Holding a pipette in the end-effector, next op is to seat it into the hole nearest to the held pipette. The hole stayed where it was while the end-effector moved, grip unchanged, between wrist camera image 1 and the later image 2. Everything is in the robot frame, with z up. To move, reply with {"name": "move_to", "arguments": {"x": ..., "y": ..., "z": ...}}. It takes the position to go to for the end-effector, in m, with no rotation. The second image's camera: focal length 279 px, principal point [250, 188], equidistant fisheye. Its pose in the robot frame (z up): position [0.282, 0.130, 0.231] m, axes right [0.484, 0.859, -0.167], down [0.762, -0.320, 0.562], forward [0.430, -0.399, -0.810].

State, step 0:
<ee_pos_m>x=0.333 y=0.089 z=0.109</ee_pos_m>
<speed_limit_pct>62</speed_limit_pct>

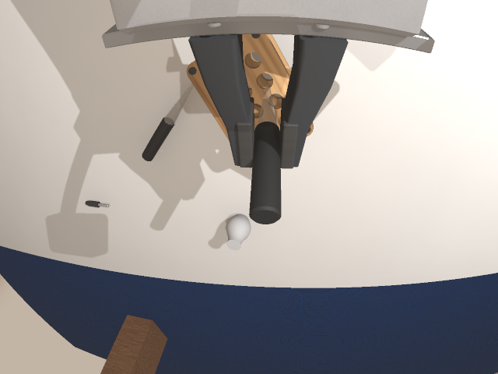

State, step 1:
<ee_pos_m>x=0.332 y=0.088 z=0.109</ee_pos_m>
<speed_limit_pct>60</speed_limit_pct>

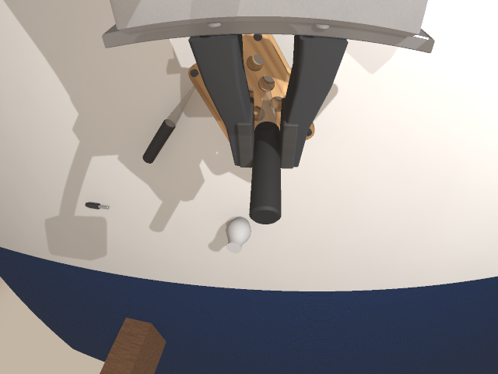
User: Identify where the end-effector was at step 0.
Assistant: x=0.333 y=0.089 z=0.109

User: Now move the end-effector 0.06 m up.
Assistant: {"name": "move_to", "arguments": {"x": 0.332, "y": 0.088, "z": 0.169}}
